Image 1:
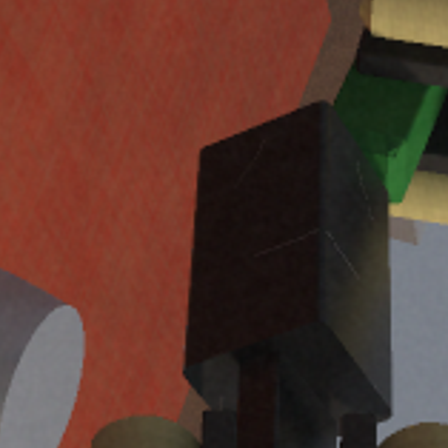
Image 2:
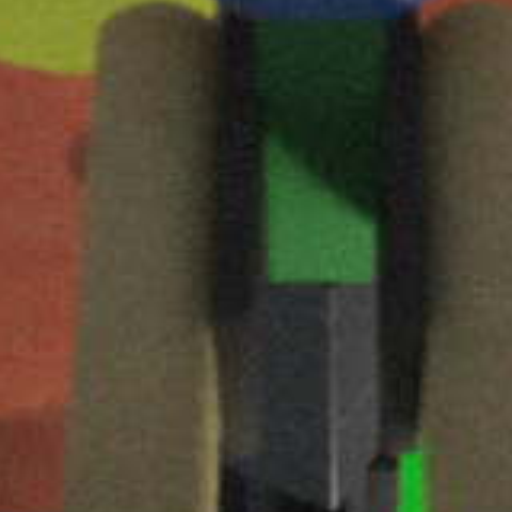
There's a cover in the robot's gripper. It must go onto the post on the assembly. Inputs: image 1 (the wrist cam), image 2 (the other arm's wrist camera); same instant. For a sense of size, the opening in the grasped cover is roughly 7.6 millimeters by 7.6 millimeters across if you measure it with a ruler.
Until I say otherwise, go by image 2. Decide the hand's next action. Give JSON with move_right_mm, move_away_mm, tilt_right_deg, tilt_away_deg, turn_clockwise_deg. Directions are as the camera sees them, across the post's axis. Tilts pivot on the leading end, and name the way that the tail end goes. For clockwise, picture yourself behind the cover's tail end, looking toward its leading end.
{"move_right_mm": 1.2, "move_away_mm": -4.6, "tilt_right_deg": 0, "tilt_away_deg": 17, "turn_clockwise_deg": 29}

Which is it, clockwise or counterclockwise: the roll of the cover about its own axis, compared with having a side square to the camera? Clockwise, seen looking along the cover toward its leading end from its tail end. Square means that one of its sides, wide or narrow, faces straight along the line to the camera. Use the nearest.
counterclockwise
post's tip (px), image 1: [359, 172]
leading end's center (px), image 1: [294, 172]
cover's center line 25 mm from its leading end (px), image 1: [288, 406]
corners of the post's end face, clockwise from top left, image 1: [326, 137], [395, 153], [391, 207], [323, 191]
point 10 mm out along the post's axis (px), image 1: [322, 254]
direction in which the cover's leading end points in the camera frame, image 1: [0.03, -0.78, 0.62]
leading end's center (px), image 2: [302, 206]
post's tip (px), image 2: [320, 243]
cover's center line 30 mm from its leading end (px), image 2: [304, 482]
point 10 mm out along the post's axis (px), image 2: [320, 311]
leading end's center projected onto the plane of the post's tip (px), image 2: [301, 185]
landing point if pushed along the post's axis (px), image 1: [305, 149]
